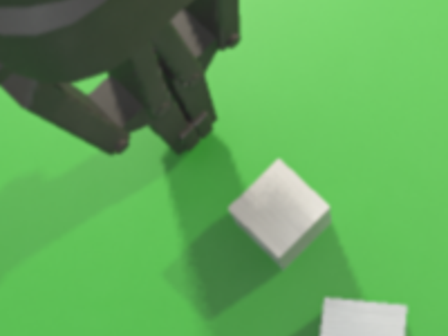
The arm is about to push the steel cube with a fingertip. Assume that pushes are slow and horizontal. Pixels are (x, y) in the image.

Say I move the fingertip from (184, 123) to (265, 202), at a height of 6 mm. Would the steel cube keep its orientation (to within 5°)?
Yes
